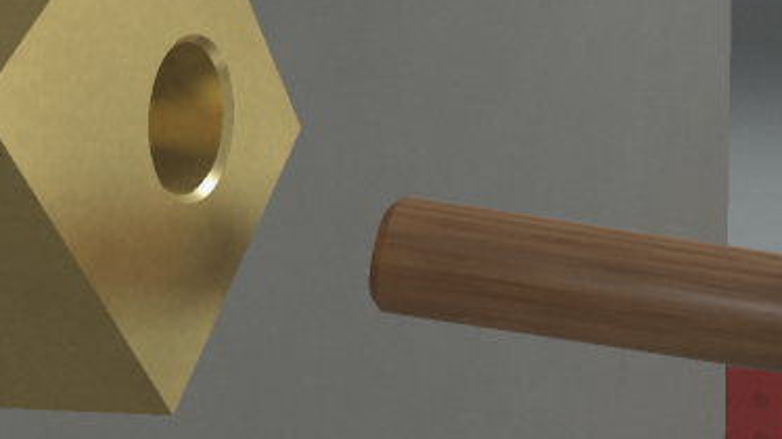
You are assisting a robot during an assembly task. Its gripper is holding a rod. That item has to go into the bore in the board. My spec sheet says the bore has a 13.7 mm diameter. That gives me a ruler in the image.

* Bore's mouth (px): (193, 118)
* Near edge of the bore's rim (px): (153, 113)
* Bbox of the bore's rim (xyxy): [152, 42, 230, 195]
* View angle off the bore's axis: 62°
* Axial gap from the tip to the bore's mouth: 9 mm
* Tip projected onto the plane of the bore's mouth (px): (304, 249)
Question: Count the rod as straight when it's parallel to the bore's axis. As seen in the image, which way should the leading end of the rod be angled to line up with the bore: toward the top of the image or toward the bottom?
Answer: bottom
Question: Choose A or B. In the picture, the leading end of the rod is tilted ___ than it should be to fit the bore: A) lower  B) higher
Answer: B
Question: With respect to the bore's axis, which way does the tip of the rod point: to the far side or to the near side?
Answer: Near side
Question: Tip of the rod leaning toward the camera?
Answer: Yes
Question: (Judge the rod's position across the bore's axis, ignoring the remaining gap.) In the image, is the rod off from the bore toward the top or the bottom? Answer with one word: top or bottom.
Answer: bottom
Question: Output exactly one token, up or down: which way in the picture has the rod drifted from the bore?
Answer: down
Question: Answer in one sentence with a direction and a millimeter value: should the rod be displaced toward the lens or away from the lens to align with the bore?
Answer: It should be displaced 25 mm toward the lens.
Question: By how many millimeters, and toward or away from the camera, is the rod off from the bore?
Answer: 25 mm away from the camera.
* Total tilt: 11°
